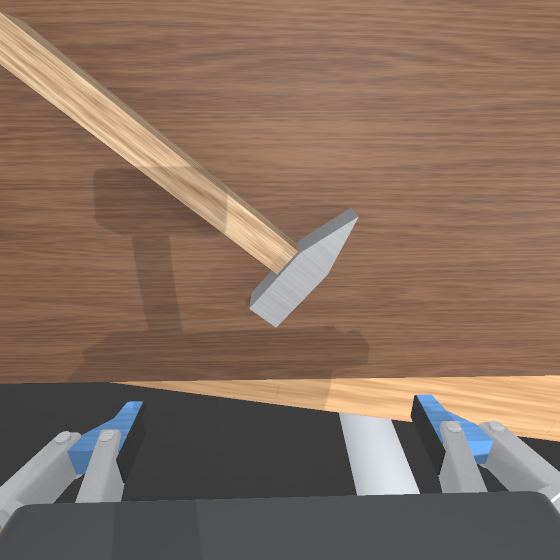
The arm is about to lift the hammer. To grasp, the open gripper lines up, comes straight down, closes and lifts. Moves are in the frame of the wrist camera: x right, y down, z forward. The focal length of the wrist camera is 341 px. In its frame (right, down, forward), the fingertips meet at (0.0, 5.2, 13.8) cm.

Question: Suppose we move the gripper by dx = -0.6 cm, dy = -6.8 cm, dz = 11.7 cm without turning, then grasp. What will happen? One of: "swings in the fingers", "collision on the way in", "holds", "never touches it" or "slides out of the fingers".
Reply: holds

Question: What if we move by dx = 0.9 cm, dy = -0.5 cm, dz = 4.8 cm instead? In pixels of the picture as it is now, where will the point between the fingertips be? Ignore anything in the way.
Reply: (296, 366)

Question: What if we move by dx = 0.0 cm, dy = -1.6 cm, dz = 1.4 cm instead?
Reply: (279, 361)

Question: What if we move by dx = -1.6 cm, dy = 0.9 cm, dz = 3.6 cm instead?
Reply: (248, 400)

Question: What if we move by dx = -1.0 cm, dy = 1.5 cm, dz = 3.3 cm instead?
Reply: (260, 413)

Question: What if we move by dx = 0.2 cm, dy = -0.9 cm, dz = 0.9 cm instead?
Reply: (284, 380)

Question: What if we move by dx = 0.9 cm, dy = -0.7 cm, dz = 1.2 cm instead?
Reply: (299, 382)

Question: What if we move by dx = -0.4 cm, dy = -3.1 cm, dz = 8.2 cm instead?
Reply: (273, 312)

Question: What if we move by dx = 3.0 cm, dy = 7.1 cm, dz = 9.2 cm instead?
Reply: (325, 462)
